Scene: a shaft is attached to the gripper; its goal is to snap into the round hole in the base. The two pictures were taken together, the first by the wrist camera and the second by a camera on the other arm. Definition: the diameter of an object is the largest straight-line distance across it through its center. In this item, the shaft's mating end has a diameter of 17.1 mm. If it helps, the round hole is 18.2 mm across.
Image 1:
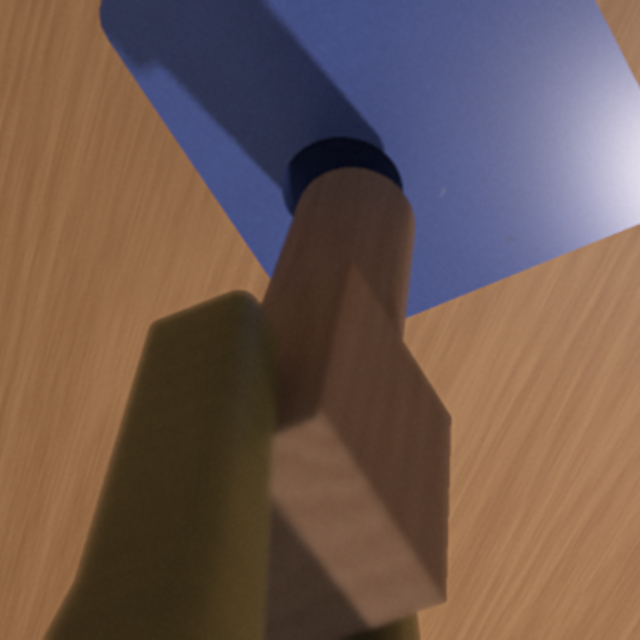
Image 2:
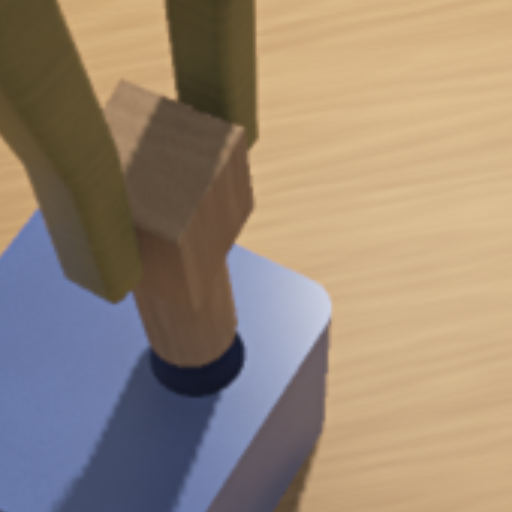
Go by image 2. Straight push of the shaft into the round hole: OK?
No. Tilt the shaft's rear end 4° to the right and 8° further from the camera, pivoting on its tip. Move the shaft 0.6 mm to the right and 1.9 mm nearer to the camera. Then push it straight in.
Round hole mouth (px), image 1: (342, 190)
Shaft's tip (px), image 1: (354, 223)
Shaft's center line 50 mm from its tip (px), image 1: (300, 456)
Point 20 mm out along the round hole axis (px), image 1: (338, 270)
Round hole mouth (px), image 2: (196, 354)
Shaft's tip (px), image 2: (191, 323)
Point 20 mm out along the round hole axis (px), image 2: (192, 297)
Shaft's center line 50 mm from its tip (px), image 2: (158, 196)
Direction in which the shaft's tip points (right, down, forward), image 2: [0.09, 0.36, 0.93]
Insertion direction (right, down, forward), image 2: [0.03, 0.50, 0.87]
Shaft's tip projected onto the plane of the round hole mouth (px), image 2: (193, 345)
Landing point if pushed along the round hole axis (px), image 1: (355, 192)
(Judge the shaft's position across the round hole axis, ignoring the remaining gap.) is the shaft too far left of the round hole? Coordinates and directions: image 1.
no
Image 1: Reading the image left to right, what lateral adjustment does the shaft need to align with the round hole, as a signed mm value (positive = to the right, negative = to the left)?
-2.0 mm
